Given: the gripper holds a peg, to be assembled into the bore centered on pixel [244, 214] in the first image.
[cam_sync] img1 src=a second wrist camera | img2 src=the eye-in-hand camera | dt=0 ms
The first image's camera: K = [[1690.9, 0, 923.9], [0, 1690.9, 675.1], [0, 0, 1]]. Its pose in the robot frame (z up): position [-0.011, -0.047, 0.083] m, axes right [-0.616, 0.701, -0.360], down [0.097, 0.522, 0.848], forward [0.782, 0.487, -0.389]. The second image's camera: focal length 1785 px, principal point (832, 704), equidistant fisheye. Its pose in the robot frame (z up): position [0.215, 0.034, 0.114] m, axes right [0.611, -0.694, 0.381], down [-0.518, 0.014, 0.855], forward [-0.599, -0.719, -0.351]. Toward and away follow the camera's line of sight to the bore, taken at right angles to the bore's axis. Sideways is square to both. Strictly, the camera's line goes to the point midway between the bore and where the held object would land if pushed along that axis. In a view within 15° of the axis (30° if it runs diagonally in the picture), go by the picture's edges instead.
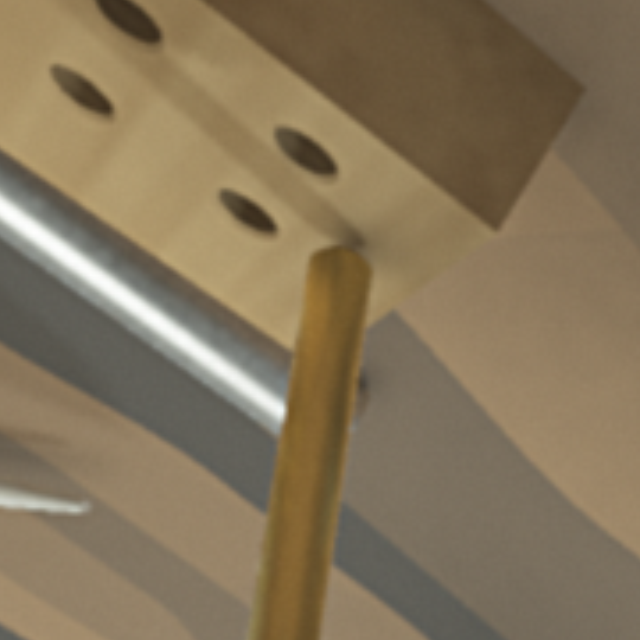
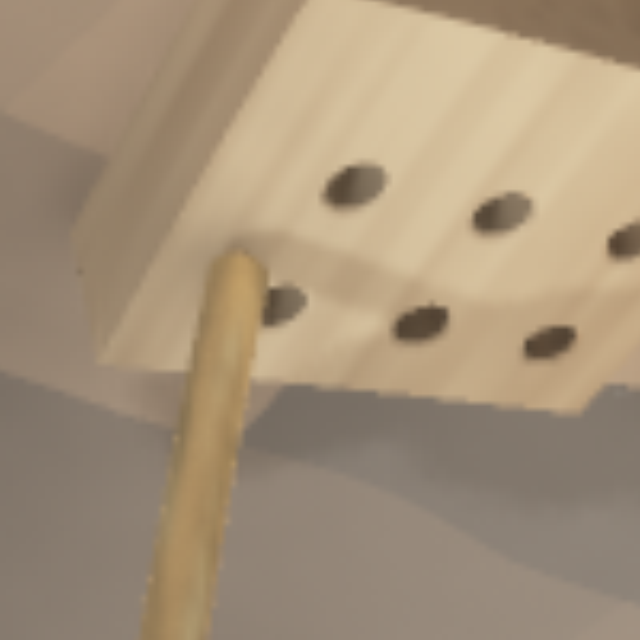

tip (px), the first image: (342, 258)
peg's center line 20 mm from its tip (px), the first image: (309, 470)
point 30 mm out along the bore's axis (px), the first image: (44, 502)
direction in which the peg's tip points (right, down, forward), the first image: [-0.01, -0.92, 0.40]
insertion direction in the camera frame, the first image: [0.36, -0.85, 0.39]
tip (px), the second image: (240, 264)
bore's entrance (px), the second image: (356, 190)
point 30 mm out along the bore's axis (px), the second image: (458, 484)
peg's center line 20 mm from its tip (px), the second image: (200, 475)
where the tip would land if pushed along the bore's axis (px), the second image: (236, 247)
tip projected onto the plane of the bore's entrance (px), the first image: (353, 241)
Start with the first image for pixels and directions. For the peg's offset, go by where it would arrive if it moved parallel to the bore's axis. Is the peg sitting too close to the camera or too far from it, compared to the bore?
Too close
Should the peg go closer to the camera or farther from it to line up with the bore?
Farther
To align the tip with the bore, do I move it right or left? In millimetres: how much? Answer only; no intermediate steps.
8.0 mm left
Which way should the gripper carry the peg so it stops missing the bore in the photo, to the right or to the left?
It should carry it to the left.
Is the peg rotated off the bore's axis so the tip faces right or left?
left
